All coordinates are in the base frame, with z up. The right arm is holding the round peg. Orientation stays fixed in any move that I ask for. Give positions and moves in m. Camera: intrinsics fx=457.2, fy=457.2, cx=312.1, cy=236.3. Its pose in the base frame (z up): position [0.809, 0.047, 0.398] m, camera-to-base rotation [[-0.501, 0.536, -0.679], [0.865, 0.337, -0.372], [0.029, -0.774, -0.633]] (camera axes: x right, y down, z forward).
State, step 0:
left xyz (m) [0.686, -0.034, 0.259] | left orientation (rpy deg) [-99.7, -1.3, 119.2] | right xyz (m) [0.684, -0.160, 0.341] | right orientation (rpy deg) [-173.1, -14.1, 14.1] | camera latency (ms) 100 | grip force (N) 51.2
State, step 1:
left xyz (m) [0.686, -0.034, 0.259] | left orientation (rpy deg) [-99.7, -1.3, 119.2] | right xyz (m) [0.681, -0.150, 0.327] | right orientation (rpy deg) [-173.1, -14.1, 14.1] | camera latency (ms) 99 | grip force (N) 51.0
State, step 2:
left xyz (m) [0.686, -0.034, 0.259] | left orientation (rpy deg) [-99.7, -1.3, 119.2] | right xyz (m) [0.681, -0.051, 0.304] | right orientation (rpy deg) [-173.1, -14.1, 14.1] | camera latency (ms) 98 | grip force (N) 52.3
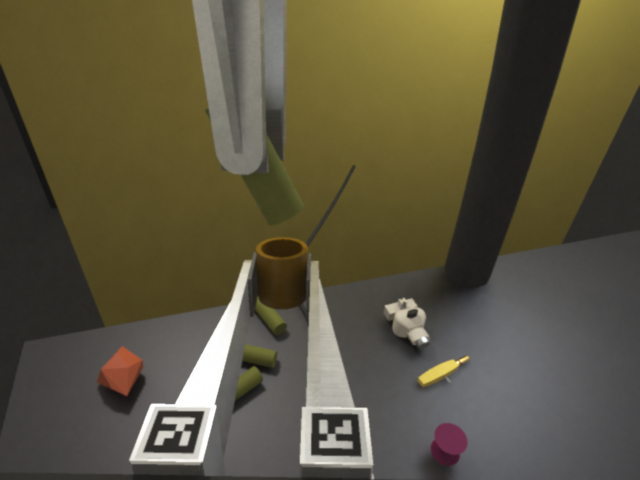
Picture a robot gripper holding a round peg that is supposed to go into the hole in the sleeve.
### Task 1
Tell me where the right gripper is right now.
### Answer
[0.681, -0.051, 0.304]

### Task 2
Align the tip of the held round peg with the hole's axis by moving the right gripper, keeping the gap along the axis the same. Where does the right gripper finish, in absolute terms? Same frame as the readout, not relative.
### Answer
[0.684, -0.051, 0.305]

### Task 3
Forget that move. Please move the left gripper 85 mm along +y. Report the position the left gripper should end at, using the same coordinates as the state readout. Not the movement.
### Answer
[0.686, 0.051, 0.259]

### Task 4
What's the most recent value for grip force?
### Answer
52.3 N
